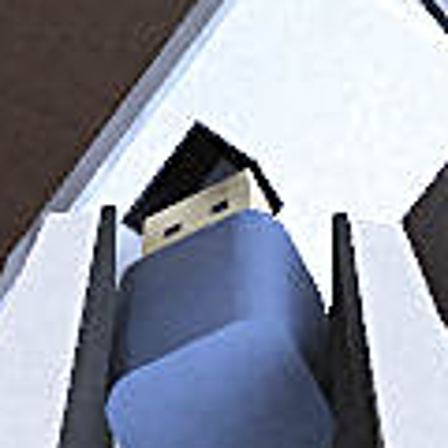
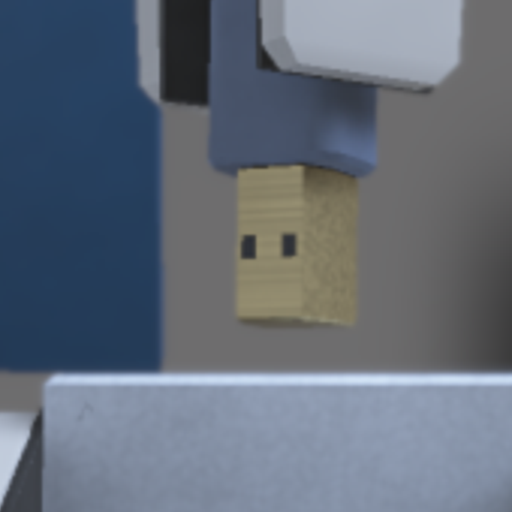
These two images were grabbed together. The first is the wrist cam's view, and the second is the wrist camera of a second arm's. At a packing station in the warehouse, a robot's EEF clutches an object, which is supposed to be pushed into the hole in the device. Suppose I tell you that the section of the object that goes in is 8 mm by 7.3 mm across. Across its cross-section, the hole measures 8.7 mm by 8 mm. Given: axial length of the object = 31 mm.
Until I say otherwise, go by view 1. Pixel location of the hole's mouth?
(207, 205)

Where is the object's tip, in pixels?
(221, 237)

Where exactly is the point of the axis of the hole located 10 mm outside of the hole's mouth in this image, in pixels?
(201, 251)

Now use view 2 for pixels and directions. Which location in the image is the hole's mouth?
(288, 387)

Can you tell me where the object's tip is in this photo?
(289, 324)

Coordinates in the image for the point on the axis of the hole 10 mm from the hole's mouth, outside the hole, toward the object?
(288, 261)

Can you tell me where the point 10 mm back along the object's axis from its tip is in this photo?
(291, 197)

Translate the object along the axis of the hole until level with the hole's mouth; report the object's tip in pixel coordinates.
(289, 386)

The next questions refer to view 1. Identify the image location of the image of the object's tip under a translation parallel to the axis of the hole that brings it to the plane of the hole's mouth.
(223, 215)

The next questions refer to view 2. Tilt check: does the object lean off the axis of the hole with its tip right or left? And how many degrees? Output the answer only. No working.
1° left

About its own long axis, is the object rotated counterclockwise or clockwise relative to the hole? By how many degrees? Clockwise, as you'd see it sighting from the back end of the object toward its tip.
27° clockwise

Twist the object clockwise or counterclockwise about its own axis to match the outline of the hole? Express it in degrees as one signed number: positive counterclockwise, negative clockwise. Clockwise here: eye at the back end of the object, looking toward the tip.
27

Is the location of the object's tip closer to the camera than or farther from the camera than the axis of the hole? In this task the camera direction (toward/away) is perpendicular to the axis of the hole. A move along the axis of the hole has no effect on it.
closer

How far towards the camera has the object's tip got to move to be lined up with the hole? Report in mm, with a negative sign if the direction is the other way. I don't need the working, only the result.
-1.3
